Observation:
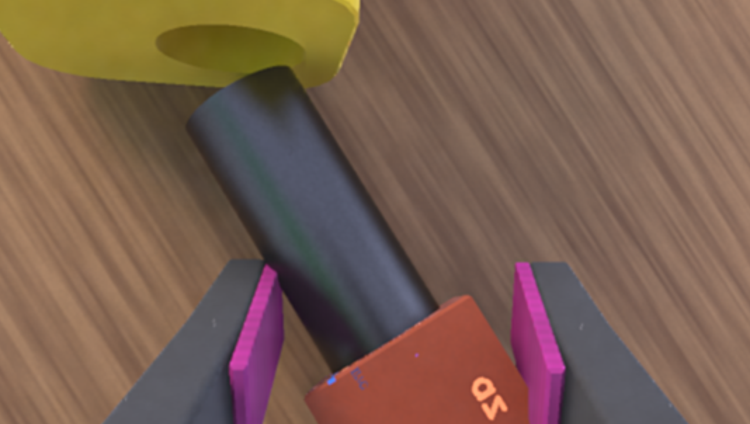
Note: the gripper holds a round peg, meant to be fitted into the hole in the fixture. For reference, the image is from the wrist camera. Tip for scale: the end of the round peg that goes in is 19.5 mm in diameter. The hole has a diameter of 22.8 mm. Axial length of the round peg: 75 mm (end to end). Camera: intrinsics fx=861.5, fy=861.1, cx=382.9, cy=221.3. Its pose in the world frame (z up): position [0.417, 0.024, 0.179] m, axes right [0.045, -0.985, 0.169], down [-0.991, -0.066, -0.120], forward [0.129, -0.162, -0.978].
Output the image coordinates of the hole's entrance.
(231, 50)
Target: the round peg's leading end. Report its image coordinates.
(240, 101)
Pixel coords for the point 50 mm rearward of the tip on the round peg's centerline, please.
(406, 372)
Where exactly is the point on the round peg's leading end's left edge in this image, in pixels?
(185, 129)
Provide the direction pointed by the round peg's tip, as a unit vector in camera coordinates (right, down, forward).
[-0.52, -0.85, 0.09]
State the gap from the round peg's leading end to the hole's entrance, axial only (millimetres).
6.4 mm
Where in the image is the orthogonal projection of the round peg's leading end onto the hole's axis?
(229, 91)
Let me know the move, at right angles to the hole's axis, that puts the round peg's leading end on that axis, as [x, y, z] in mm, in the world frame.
[0.0, 1.6, 5.4]
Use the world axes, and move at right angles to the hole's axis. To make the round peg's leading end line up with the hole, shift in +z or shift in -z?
+z
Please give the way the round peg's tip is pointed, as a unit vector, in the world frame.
[0.83, 0.56, -0.08]
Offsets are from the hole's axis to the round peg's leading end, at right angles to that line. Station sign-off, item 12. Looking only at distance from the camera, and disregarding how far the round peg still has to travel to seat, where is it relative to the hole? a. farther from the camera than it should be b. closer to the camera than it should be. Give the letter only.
a
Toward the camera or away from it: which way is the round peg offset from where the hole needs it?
Away
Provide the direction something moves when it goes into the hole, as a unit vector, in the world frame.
[1.00, 0.02, 0.00]
